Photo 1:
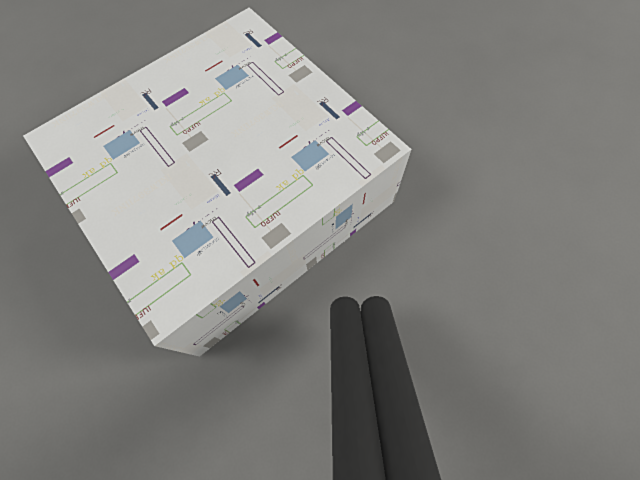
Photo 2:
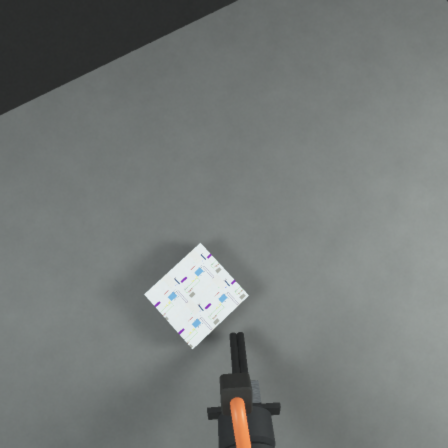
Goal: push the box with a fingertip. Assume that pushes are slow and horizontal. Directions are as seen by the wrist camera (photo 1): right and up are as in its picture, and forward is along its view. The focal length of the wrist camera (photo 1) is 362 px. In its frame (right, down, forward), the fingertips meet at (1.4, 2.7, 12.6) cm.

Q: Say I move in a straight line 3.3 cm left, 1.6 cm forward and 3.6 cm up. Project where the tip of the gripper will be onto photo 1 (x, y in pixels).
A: (272, 217)

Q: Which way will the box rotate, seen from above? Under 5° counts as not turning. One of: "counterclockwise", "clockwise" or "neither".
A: neither
